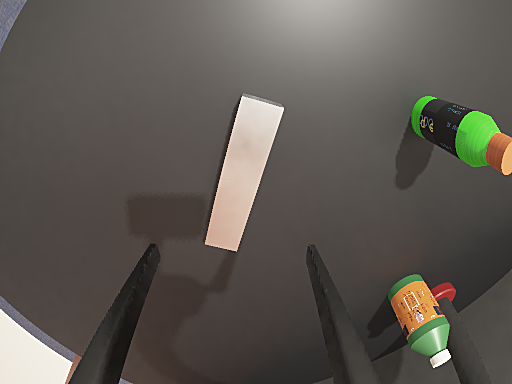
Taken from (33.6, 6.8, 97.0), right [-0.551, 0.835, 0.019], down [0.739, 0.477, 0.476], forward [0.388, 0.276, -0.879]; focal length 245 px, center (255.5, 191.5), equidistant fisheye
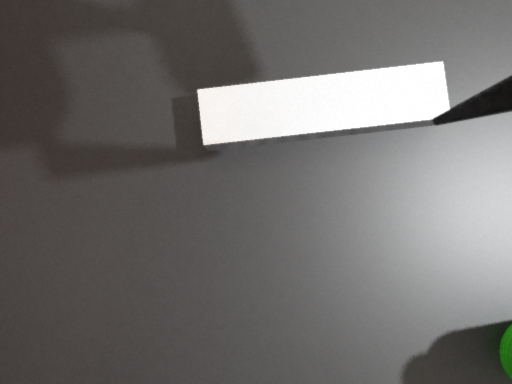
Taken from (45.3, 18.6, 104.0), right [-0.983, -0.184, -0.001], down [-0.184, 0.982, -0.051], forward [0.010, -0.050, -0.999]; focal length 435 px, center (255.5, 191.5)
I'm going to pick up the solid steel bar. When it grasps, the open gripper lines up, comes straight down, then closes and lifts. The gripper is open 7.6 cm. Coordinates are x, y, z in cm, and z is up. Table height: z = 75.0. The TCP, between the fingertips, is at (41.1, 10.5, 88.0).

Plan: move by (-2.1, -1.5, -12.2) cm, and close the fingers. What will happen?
It swings in the fingers, since they grip too far from its center of mass.

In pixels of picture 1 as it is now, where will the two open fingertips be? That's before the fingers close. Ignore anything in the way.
(195, 136) and (280, 135)

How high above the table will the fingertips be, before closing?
0.8 cm
